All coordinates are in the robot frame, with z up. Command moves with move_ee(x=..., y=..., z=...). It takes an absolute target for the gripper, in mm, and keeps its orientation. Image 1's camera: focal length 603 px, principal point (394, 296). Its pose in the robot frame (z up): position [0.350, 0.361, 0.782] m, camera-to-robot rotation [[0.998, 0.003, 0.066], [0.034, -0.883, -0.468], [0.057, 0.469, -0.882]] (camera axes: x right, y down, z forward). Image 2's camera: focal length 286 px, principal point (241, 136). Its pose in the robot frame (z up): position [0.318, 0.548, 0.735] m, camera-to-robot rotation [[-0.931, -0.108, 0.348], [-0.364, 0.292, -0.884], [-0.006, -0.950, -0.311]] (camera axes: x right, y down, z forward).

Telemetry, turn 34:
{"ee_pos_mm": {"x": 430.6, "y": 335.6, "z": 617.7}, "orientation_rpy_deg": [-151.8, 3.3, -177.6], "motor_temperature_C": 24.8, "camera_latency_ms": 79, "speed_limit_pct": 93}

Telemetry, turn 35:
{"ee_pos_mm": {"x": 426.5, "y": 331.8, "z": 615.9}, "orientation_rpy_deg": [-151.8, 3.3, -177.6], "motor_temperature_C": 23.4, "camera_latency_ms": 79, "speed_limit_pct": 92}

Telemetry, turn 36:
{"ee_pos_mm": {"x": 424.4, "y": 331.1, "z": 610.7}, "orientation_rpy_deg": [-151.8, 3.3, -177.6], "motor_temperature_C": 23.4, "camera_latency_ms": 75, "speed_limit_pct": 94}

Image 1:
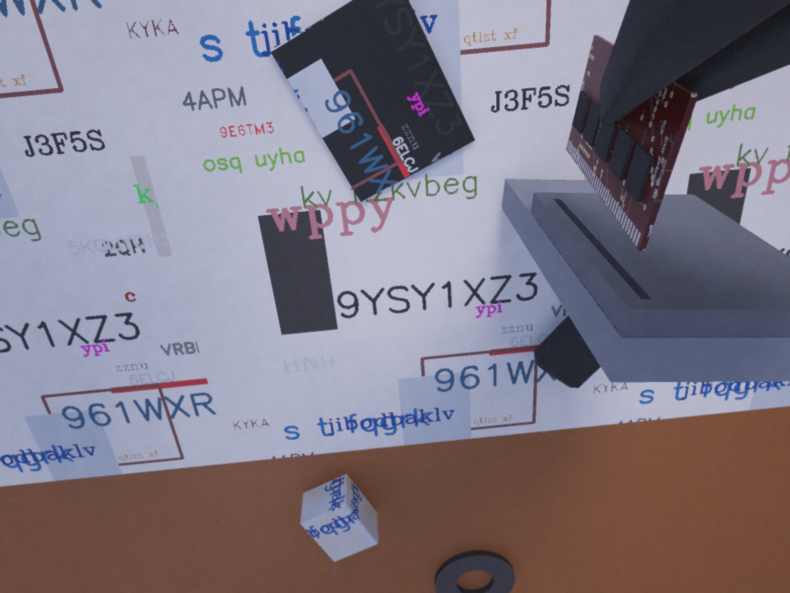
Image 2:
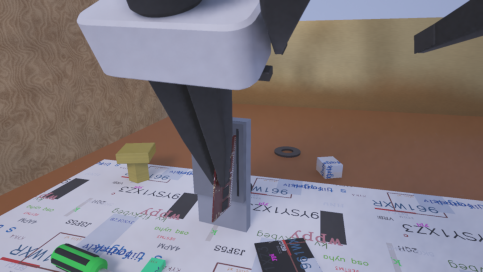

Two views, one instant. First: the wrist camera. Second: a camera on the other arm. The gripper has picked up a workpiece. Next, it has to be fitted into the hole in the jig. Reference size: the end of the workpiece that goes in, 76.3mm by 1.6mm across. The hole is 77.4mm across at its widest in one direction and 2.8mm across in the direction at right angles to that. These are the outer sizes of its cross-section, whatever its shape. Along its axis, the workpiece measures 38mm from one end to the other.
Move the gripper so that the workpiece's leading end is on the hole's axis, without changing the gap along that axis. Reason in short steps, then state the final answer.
Now at {"x": 424.4, "y": 331.1, "z": 610.7}
Move by {"x": 0.7, "y": 0.0, "z": 1.9}
x: 424.4 + 0.7 = 425.1
y: 331.1 + 0.0 = 331.1
z: 610.7 + 1.9 = 612.6
Answer: move_ee(x=425.1, y=331.1, z=612.6)
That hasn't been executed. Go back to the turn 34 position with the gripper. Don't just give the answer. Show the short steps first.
Now at {"x": 424.4, "y": 331.1, "z": 610.7}
Move by {"x": 6.2, "y": 4.5, "z": 7.0}
x: 424.4 + 6.2 = 430.6
y: 331.1 + 4.5 = 335.6
z: 610.7 + 7.0 = 617.7
Answer: move_ee(x=430.6, y=335.6, z=617.7)
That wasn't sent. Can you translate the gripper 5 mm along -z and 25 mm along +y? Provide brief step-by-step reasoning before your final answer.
Now at {"x": 424.4, "y": 331.1, "z": 610.7}
Move by {"x": 0.0, "y": 25.0, "z": -5.0}
x: 424.4 + 0.0 = 424.4
y: 331.1 + 25.0 = 356.1
z: 610.7 - 5.0 = 605.7
Answer: move_ee(x=424.4, y=356.1, z=605.7)
